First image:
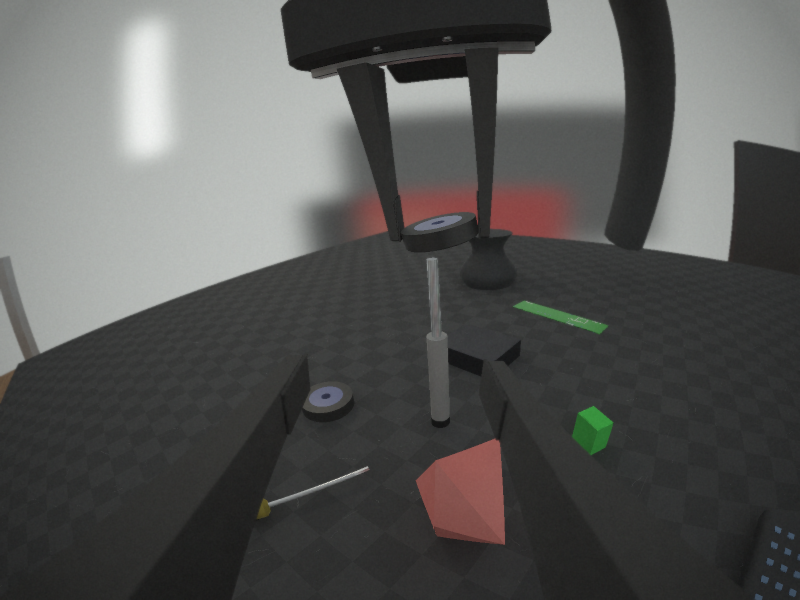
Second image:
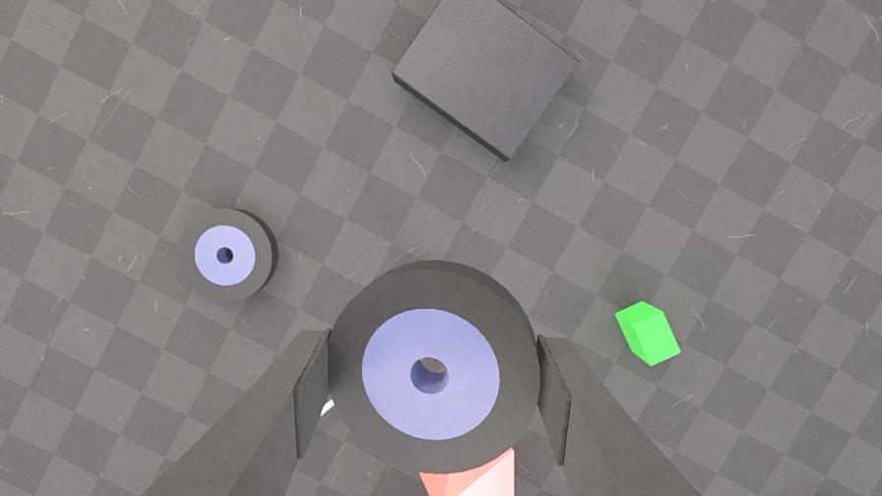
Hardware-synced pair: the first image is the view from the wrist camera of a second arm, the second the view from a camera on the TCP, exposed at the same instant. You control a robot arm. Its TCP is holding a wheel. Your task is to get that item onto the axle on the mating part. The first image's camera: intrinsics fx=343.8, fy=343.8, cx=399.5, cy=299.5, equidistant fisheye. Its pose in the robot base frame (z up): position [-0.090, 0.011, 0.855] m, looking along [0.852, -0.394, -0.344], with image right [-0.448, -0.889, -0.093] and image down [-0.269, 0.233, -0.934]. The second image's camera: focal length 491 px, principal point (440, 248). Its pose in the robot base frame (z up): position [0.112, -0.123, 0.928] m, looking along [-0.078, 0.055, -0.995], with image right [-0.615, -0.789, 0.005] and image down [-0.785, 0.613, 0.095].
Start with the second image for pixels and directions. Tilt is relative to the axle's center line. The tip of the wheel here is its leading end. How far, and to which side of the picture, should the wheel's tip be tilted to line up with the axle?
9° to the left

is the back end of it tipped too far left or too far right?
left

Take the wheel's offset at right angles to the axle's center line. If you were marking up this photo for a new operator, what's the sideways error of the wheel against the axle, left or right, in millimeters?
Right, 6.3 mm

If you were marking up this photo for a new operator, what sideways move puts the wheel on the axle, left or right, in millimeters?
Left, 6.3 mm

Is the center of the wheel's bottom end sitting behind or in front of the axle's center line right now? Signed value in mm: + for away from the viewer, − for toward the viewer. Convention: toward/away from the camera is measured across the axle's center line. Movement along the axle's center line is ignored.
-3.2

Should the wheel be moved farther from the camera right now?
Yes

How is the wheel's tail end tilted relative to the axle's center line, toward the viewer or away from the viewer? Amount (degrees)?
Away, 6°

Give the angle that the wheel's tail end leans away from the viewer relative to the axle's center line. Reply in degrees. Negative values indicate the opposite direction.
6

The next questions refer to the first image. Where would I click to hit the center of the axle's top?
(432, 259)

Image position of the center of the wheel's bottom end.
(442, 239)

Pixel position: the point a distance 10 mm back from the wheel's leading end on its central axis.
(438, 223)

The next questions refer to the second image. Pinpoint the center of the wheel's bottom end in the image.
(437, 356)

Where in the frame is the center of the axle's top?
(411, 351)

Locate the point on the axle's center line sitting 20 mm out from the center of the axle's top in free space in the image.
(406, 380)

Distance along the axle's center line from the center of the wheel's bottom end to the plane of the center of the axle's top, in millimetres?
11.5 mm

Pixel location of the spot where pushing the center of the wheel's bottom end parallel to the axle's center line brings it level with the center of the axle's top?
(437, 342)

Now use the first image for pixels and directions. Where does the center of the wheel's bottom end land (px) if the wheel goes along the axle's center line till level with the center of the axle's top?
(443, 257)
